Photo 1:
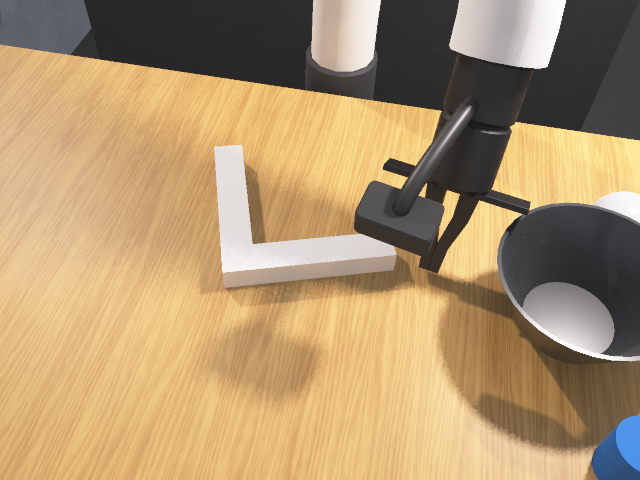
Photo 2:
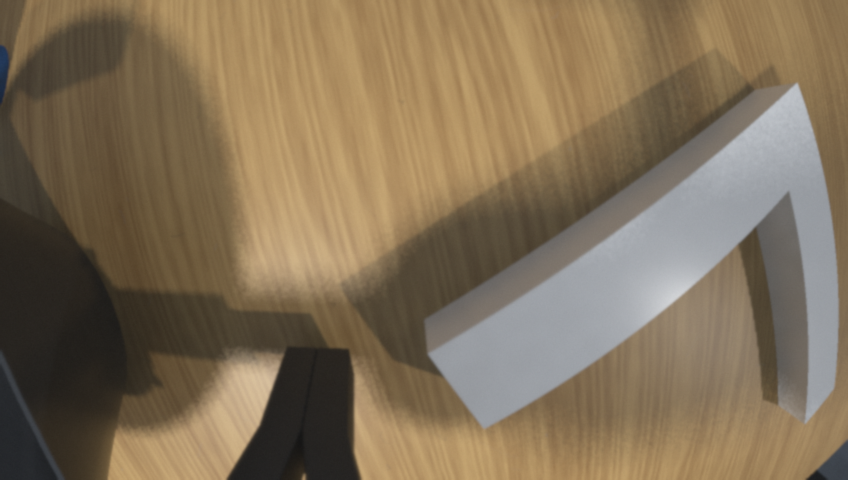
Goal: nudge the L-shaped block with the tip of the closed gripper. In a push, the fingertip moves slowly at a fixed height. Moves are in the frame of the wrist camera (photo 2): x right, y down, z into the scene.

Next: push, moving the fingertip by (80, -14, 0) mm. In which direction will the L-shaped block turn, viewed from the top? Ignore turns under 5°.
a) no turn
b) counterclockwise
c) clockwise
a

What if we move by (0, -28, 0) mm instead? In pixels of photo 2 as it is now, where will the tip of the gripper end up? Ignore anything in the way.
(317, 267)
